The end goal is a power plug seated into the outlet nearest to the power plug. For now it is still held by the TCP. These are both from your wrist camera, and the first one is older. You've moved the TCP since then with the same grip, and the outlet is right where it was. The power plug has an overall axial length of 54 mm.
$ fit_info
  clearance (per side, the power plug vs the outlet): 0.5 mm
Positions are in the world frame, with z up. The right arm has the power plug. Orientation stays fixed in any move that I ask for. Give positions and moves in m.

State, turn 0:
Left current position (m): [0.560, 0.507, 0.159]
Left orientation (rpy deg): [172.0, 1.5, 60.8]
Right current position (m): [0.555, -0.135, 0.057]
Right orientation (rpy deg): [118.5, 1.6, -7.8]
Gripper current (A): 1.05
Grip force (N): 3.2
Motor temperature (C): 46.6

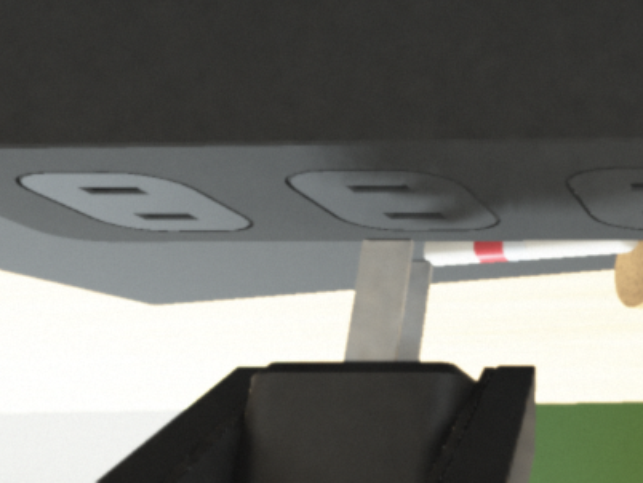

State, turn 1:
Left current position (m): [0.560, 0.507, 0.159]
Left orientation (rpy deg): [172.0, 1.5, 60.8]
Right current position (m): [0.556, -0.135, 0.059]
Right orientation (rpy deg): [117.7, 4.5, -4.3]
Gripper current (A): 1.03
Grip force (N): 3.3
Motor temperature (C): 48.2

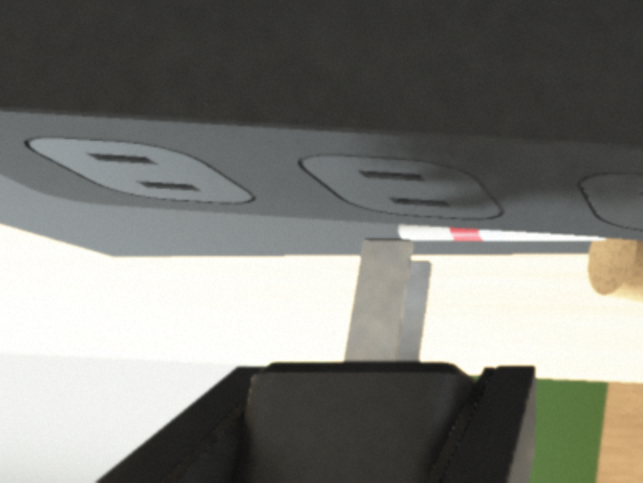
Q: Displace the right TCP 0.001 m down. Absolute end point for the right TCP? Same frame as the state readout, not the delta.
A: [0.556, -0.135, 0.058]

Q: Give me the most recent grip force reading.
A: 3.3 N
